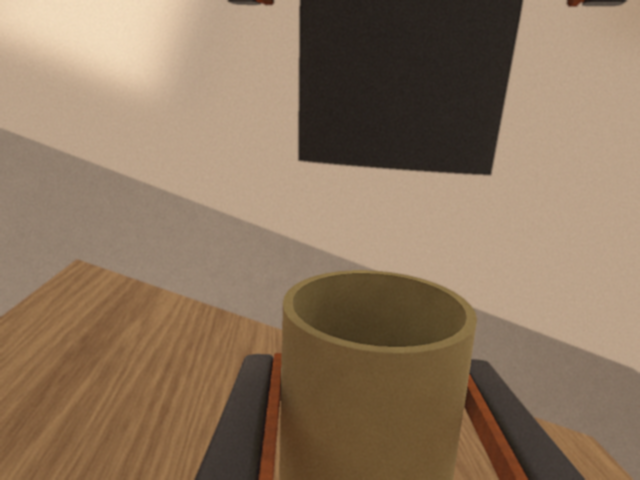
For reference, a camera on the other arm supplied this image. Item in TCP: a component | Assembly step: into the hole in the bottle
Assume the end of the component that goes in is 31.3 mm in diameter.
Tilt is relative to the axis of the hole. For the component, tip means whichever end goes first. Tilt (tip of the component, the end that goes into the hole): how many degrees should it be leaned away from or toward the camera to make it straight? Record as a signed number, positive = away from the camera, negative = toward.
10°
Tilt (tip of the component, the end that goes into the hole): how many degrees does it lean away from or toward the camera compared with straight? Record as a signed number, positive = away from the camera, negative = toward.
-10°
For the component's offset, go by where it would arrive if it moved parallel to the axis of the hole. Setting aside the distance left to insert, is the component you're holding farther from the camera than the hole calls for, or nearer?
Nearer
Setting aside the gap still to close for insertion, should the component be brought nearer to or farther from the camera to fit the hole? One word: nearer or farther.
farther
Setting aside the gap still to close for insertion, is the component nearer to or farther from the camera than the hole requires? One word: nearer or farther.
nearer
